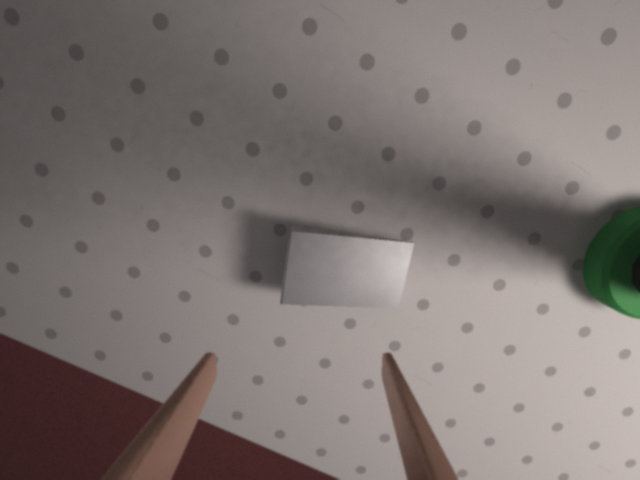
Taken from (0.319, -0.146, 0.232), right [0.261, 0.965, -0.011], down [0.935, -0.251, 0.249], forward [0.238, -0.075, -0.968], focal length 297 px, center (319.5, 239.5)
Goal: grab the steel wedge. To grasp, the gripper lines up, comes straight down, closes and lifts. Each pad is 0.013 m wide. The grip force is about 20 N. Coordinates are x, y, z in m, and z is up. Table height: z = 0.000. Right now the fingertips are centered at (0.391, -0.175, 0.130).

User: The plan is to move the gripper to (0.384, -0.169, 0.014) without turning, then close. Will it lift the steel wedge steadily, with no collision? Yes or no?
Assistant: No

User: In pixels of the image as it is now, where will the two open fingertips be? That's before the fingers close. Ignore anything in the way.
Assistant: (273, 255) and (359, 255)
